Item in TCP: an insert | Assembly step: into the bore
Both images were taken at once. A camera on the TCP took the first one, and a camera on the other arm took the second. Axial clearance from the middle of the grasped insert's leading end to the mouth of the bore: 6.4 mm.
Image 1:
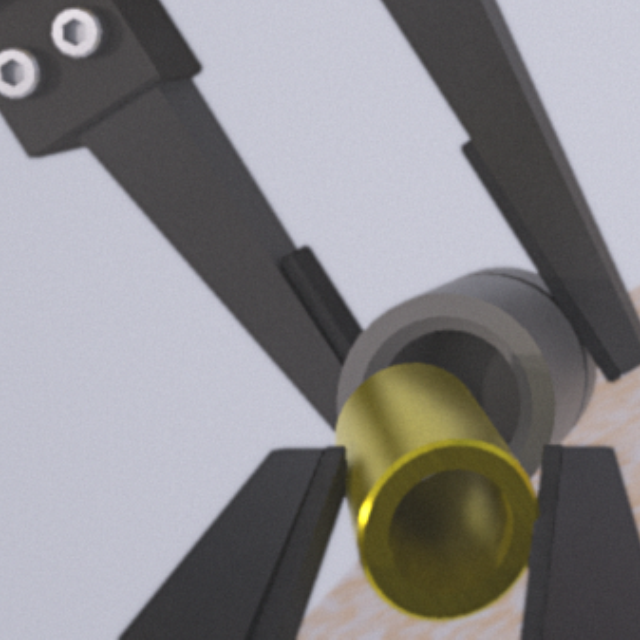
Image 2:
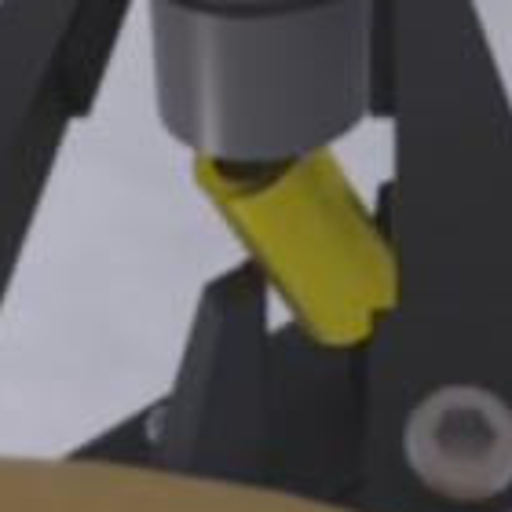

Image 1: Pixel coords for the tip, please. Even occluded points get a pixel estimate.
[409, 434]

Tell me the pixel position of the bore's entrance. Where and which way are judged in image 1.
[445, 405]

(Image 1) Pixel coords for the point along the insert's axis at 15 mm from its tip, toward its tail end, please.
[429, 482]

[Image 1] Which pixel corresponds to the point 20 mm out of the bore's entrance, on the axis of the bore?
[371, 460]

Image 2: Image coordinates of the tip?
[250, 143]

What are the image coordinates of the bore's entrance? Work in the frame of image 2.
[266, 91]

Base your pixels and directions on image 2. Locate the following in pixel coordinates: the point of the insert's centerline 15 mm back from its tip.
[307, 228]

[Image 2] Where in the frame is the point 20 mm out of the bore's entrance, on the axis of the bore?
[273, 254]

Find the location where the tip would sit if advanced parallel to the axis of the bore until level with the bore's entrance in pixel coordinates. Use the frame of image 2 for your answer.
[248, 89]

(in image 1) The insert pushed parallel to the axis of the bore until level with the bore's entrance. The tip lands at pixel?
[430, 418]

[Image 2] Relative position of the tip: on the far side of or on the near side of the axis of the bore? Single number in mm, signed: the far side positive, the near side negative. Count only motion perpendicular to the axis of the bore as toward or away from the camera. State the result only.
1

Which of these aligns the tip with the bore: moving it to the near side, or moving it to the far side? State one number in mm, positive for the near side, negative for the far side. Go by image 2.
1

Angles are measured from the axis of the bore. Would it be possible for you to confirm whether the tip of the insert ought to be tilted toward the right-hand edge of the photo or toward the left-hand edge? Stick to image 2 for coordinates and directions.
It ought to be tilted toward the right-hand edge.

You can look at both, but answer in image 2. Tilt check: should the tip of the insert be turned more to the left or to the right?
right

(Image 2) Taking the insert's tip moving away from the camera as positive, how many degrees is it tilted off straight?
-12°

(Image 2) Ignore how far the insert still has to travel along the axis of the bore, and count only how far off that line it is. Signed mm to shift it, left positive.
-2 mm

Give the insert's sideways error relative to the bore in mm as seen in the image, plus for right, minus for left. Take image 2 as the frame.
-2 mm

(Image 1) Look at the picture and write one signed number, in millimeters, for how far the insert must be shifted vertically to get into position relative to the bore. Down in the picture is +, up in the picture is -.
-1 mm

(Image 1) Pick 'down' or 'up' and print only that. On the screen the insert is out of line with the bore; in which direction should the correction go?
up
